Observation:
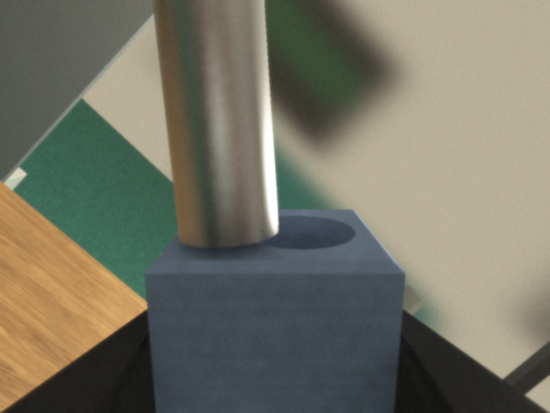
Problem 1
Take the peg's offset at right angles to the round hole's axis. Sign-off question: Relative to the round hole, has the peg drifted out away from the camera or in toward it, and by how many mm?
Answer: In toward the camera, 5.4 mm
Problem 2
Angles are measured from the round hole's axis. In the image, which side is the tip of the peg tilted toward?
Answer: Right
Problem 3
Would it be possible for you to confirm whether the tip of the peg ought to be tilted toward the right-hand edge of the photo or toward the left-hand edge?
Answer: It ought to be tilted toward the left-hand edge.
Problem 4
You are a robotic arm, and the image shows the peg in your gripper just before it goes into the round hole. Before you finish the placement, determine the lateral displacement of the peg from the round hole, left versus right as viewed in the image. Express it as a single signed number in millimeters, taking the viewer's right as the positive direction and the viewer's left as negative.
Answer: -13.0 mm
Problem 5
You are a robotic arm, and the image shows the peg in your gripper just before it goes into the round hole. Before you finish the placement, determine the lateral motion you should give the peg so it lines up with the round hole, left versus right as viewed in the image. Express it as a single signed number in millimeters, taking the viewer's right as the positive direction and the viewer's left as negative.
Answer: +13.0 mm
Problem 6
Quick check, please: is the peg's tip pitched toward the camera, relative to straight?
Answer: Yes
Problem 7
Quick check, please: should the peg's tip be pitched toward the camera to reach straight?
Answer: No
